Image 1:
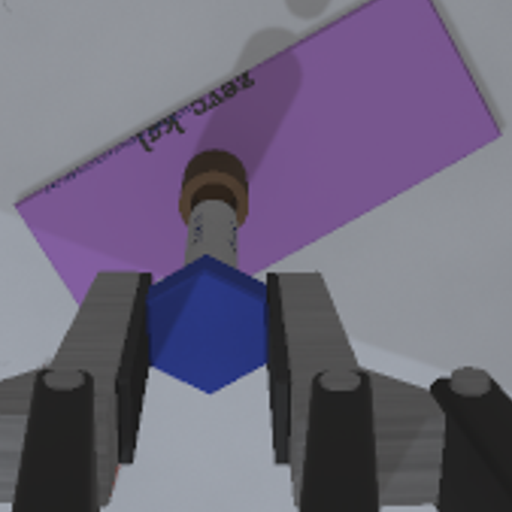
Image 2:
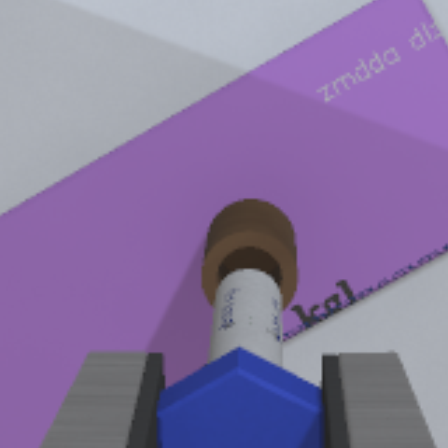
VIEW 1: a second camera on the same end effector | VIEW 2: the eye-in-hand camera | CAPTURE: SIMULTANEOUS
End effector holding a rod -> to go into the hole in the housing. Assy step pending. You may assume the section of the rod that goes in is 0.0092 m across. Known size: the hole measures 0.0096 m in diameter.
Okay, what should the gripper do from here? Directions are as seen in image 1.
It's lined up and straight, so guide it straight in.
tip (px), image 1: (213, 222)
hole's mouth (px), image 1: (213, 205)
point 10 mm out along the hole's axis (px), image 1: (213, 220)
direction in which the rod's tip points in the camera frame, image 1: [0.02, -0.20, 0.98]
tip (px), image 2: (248, 300)
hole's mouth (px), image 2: (249, 278)
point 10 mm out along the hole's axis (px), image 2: (248, 298)
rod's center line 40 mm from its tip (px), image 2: (243, 407)
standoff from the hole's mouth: 11.3 mm
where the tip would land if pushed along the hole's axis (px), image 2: (249, 277)
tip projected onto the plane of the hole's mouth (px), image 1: (214, 206)
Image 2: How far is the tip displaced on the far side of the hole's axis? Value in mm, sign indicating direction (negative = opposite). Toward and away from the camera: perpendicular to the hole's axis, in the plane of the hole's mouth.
-0.1
